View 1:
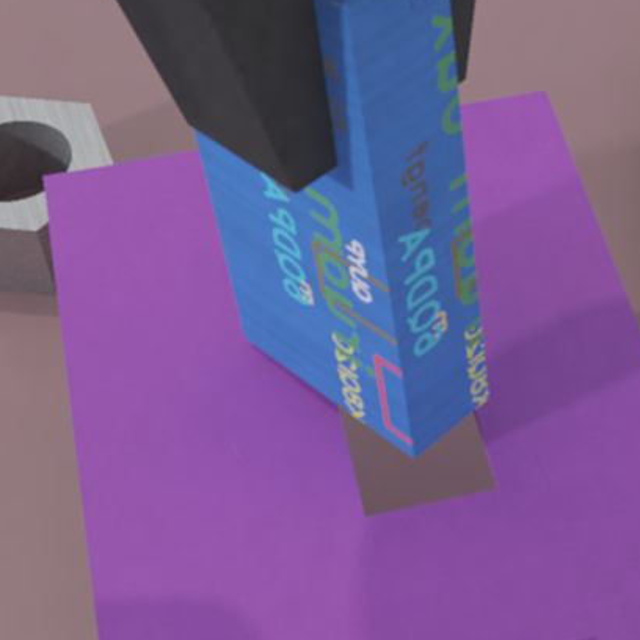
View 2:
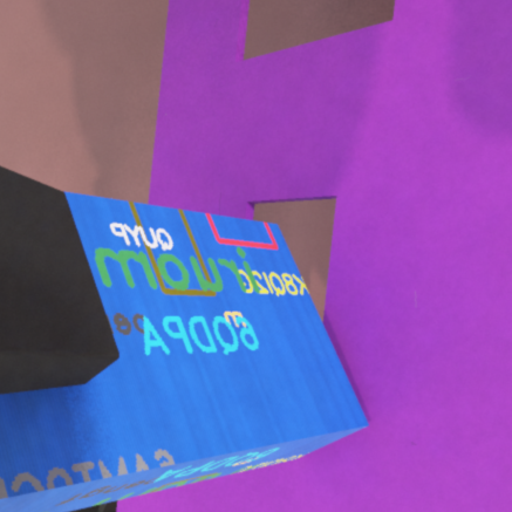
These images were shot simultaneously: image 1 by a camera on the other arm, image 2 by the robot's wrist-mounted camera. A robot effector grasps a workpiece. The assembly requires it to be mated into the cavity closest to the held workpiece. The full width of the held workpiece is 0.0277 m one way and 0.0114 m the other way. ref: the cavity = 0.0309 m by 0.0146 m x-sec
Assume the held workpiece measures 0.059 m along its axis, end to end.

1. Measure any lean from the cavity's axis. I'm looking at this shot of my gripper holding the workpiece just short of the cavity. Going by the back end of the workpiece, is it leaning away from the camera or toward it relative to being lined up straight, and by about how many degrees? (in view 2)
Toward the camera, 2°
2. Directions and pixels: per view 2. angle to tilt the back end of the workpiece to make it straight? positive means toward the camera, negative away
-2°
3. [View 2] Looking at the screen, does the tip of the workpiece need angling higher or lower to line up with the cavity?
Lower
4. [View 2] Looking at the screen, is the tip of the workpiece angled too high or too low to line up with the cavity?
Too high
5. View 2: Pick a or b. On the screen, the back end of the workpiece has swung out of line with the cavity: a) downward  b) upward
a
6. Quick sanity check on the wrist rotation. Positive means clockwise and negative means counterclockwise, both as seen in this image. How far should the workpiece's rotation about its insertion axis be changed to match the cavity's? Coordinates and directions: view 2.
32°
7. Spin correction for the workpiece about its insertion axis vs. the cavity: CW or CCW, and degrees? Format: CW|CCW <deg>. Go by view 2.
CW 32
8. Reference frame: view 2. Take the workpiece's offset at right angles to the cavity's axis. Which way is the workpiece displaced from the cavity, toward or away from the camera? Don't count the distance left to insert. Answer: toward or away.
toward
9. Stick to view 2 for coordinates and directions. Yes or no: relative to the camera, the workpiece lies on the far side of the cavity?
No
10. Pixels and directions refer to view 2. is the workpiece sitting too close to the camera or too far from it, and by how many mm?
too close to the camera, 4 mm
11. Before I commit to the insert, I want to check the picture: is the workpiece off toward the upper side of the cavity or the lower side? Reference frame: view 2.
It's off toward the lower side in the picture.
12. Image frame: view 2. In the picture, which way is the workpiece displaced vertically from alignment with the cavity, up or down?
Down
